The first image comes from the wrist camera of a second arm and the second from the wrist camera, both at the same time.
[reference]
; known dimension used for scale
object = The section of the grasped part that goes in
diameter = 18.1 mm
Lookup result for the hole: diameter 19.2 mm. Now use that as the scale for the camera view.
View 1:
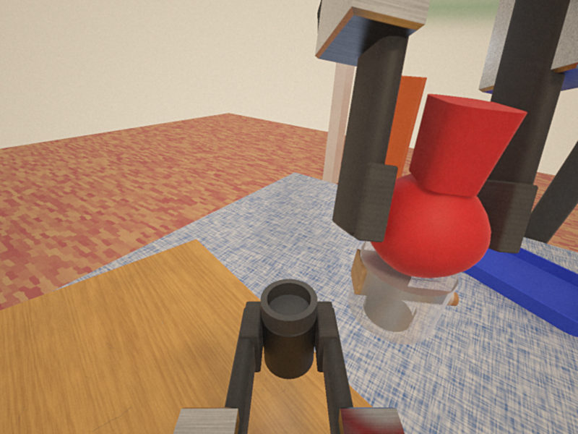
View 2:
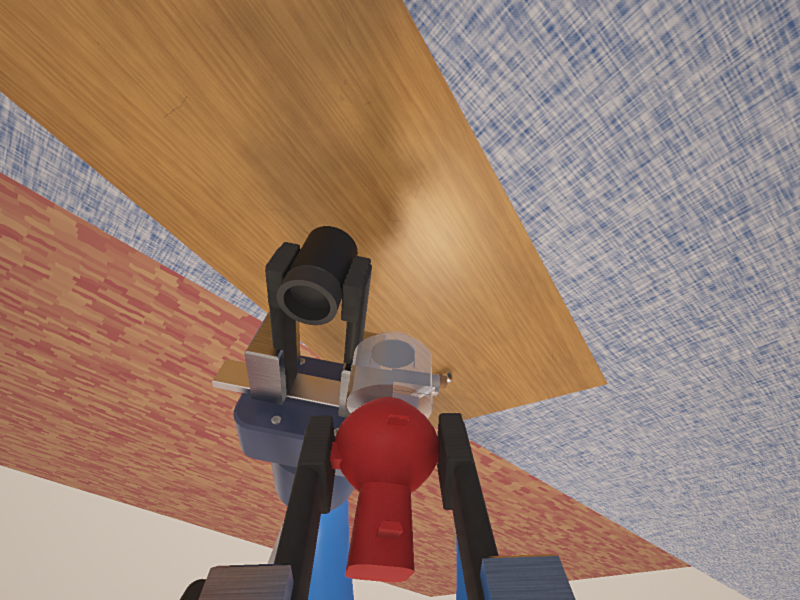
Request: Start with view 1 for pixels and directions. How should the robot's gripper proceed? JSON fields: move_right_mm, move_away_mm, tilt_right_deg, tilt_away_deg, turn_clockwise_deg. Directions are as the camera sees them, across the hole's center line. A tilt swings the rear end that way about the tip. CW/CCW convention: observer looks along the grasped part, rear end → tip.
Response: {"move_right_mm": -39.1, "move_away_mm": 4.4, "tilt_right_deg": -6, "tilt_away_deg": 1, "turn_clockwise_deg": 0}
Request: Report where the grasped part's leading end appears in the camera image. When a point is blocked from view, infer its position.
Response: [383, 319]
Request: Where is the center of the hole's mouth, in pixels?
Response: [288, 298]
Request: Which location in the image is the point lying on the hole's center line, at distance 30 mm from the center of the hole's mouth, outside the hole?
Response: [288, 240]
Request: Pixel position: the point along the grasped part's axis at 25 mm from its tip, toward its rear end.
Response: [403, 271]
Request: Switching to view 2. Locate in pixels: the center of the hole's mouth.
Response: [306, 303]
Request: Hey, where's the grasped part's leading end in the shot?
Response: [393, 344]
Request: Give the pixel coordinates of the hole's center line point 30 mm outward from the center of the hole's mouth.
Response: [280, 362]
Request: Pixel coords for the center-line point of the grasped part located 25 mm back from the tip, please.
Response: [390, 396]
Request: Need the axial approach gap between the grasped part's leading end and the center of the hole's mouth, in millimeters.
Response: 1.0
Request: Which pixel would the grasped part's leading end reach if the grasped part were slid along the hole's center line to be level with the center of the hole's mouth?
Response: [394, 342]
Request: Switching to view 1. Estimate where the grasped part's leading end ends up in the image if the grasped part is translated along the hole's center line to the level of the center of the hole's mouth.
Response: [383, 321]
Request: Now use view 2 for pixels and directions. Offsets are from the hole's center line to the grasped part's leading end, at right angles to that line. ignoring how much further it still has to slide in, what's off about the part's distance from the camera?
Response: it's too far
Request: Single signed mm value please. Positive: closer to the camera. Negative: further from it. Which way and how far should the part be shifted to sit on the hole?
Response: 6.9
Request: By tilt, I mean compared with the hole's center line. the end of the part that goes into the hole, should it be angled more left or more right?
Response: right
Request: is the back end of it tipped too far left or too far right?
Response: right
